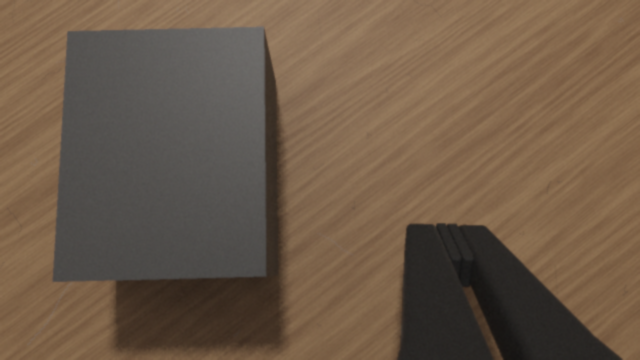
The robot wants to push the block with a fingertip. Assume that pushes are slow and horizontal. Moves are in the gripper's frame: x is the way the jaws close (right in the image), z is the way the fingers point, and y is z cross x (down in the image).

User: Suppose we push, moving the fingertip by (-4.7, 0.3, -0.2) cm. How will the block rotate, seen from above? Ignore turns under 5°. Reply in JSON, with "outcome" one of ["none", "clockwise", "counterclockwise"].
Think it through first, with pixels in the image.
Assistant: The push goes from (444, 236) to (226, 248).
In the image, it goes mostly left.
The center of mass is at (182, 164).
The push's line passes below the center of mass.
Pushing left, below the center of mass, turns it clockwise.
Answer: {"outcome": "clockwise"}
